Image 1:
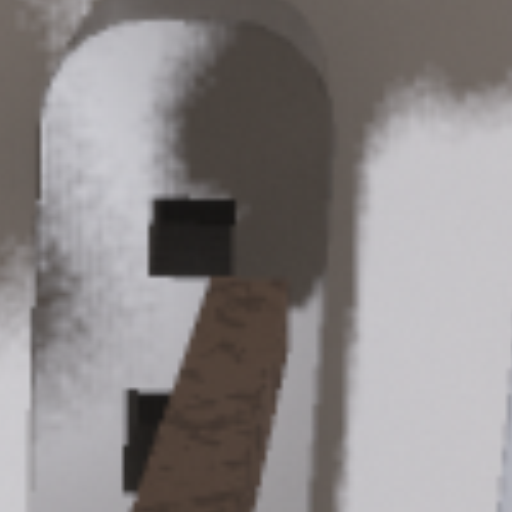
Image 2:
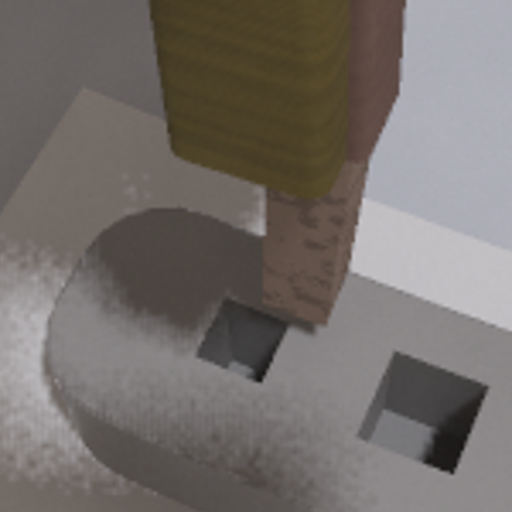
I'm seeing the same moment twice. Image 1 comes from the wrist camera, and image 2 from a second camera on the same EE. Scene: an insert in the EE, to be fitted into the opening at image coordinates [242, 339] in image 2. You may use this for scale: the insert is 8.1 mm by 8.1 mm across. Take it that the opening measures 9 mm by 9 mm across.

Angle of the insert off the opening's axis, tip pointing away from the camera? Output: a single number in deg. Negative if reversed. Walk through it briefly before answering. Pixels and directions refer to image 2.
If it were straight, the insert would be seen about 26° from end-on
It's seen about 20° from end-on
Its tail end leans 26 - 20 = 6° toward the camera, so its tip points away from the camera
Answer: 6

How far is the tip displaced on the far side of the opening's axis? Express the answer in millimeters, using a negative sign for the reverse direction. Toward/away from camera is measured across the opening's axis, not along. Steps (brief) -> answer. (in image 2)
Image 2: tip at (305, 286), opening at (242, 339)
Image 1: tip at (249, 314), opening at (191, 238)
Let g be the gap along the axis, d the offset away from image 2's camera, and s the offset to the right in image 2
s ≈ 7.9 mm
In image 2 it looks 5.9 mm out along the axis: 0.4 g + 0.92 d - 0.06 s = 5.9
In image 1 it looks 6.7 mm out along the axis: 0.29 g - 0.52 d + 0.81 s = 6.7
Solving: g = 7.6 mm, d = 3.6 mm
Answer: 3.6

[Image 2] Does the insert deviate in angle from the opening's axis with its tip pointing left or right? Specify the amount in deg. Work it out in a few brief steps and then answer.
Tip at (305, 286)
20 mm back along its center line: (313, 221)
If it were straight, that would be at (307, 205)
The difference has a component of 4.5 px right
At about 9.34 px/mm, that's 4.5 / 9.34 = 0.5 mm
Its tail end leans asin(0.5 / 20) = 1° that way, so its tip points left
Answer: left, 1°
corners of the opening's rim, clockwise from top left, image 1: (150, 196), (235, 200), (231, 281), (147, 276)
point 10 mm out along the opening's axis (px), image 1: (186, 266)
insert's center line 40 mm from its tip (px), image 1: (201, 489)
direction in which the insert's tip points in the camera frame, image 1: [0.14, -0.11, 0.98]
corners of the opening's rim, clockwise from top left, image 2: (225, 297), (290, 323), (260, 383), (194, 355)
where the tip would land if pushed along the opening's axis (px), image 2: (305, 312)
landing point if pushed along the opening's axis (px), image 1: (251, 291)

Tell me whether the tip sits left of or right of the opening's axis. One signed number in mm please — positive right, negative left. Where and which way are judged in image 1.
7.0
